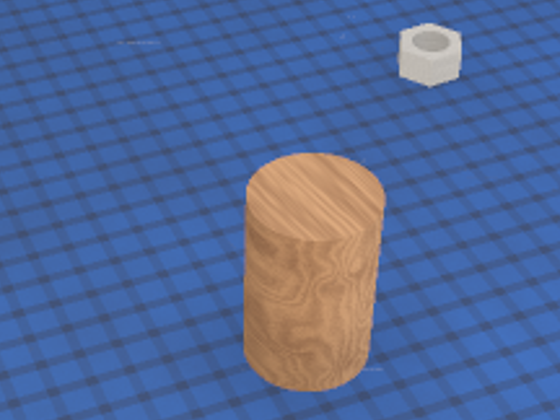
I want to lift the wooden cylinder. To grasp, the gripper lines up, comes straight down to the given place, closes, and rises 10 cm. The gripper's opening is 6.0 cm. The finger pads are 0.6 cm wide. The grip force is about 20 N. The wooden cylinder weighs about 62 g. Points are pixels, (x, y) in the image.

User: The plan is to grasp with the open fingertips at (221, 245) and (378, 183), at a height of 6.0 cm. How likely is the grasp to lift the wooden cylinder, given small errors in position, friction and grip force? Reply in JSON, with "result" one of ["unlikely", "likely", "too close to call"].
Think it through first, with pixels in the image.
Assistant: Way in: clear.
The fingers overlap it by 0.8 cm from their tips.
Width at the pads: 4.3 cm
Once gripped, the pads press on it head-on.
Weight: about 62 g
Center of mass: (310, 274), 0.2 cm horizontally from the middle of where it's gripped
The pads can hold that.
Answer: {"result": "likely"}
